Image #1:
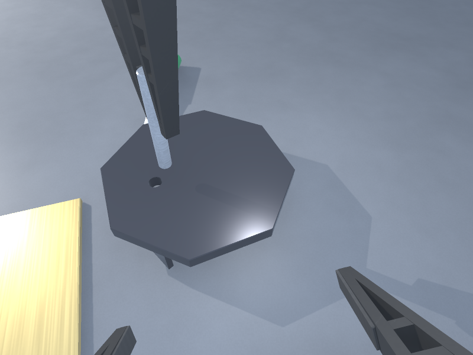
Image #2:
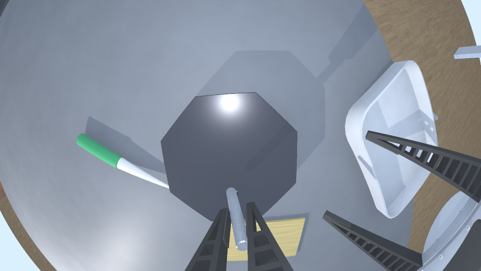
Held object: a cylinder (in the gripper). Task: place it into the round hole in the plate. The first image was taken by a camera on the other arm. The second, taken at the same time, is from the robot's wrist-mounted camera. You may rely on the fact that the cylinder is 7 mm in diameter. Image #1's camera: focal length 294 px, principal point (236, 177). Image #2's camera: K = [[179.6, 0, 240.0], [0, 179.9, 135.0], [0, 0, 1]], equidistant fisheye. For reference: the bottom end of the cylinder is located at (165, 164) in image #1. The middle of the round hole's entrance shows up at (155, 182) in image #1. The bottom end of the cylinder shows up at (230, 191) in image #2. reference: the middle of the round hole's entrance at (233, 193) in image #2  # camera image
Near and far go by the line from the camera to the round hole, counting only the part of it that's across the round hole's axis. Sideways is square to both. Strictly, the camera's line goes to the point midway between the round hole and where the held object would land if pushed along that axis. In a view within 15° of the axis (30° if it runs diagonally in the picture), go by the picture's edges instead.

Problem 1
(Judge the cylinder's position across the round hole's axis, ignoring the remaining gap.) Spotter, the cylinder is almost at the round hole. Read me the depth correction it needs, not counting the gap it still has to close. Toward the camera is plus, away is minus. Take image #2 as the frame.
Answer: -7.4 mm
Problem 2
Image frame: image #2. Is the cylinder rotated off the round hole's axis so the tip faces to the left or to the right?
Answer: left
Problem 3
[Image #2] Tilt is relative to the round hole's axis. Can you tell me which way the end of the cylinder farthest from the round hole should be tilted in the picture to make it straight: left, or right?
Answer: Left
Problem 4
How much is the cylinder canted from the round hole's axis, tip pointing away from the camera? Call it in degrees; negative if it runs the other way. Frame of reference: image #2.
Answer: +0.6
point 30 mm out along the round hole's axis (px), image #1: (143, 141)
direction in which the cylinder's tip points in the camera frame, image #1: [-0.06, 0.59, 0.81]
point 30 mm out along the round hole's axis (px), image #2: (235, 216)
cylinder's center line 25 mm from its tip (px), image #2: (235, 210)
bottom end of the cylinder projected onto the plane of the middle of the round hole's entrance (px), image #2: (230, 185)
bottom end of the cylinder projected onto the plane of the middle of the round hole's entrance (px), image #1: (168, 175)
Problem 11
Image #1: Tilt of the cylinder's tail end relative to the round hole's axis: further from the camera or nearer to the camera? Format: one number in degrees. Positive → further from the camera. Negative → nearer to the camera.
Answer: -5.1
